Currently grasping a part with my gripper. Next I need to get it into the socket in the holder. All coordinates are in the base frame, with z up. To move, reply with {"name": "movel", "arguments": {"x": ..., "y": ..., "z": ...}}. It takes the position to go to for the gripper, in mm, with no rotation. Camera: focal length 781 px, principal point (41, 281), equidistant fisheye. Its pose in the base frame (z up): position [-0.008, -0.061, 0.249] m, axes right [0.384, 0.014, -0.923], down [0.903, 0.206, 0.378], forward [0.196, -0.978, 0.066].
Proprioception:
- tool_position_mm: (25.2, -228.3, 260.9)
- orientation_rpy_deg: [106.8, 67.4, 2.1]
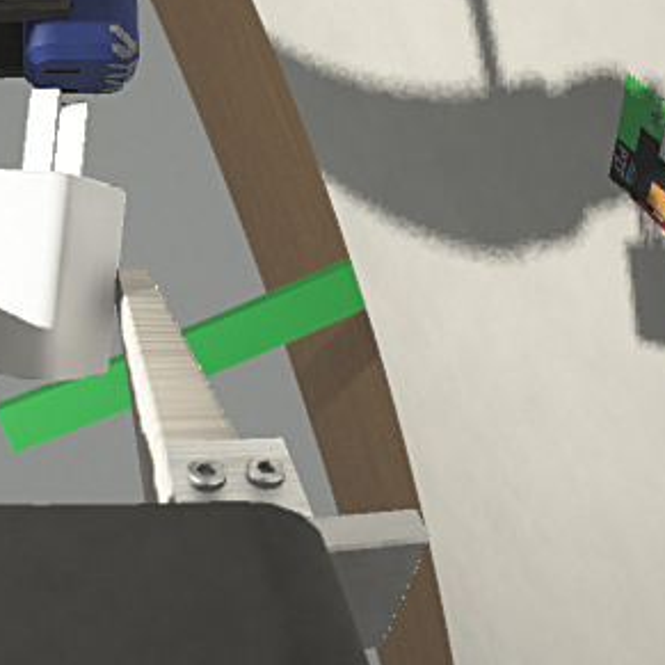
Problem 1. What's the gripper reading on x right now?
25.2 mm
